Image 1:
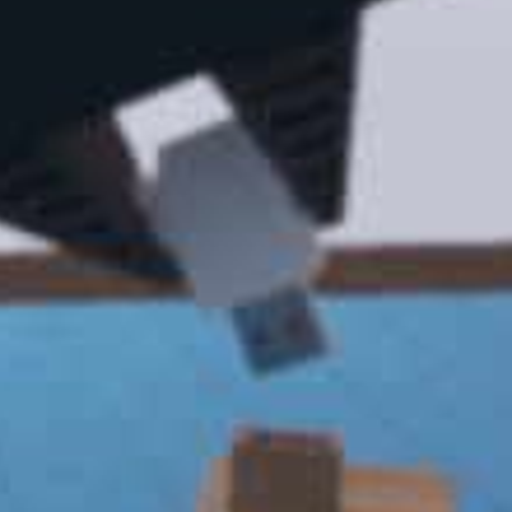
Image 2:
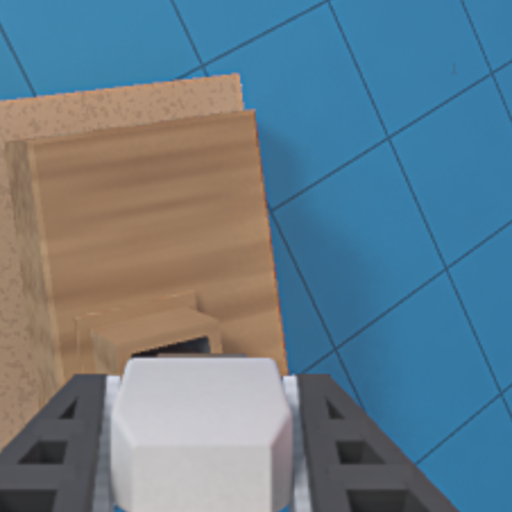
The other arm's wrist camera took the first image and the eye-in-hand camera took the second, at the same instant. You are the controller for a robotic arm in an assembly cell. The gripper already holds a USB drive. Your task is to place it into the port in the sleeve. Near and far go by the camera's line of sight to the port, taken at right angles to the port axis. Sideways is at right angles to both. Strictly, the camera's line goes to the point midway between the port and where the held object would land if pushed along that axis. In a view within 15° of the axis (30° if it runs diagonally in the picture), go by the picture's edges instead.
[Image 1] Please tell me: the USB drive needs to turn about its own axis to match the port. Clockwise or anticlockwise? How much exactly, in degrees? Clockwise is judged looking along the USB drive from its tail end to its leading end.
8° anticlockwise
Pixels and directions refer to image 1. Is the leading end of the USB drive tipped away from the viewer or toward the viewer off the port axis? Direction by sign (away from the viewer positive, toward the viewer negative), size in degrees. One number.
-2
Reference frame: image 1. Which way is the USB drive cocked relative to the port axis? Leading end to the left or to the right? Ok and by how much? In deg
24° right
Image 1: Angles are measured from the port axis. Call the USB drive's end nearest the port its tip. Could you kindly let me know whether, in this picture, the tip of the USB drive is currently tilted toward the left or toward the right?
The tip is tilted toward the right.
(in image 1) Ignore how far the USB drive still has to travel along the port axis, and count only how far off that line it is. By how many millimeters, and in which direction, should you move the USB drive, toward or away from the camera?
1.3 mm toward the camera
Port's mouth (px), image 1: (288, 438)
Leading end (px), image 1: (293, 363)
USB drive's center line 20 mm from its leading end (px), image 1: (245, 238)
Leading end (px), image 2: (201, 369)
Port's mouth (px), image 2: (172, 361)
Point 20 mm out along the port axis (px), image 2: (230, 395)
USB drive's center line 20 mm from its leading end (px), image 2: (201, 419)
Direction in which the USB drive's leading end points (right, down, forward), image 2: [0.00, 0.00, 1.00]
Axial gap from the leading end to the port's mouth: 11.2 mm
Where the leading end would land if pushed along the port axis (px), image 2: (171, 352)
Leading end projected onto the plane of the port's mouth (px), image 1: (288, 435)
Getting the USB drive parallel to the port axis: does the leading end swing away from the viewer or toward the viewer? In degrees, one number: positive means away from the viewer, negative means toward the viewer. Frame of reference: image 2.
-20
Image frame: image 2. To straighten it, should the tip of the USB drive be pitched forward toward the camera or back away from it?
The tip should be pitched forward toward the camera.
